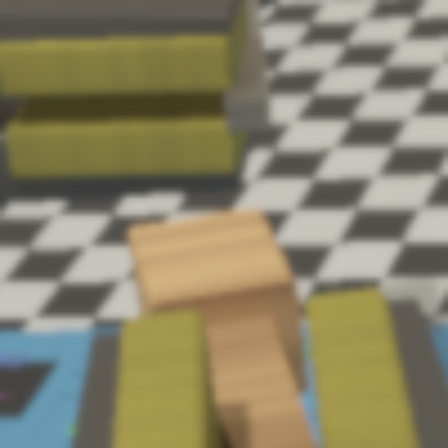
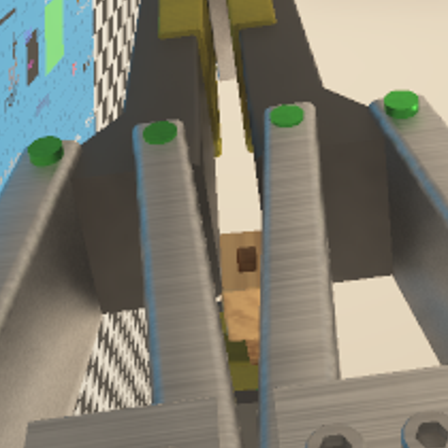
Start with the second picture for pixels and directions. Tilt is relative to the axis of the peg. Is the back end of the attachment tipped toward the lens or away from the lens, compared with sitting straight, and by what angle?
Away from the lens, 8°

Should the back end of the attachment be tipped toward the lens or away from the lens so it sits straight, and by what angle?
Toward the lens, 8°

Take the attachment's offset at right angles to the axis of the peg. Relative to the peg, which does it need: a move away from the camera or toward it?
away

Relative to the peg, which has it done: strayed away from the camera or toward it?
toward

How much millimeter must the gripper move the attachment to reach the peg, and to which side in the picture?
1.7 mm to the right
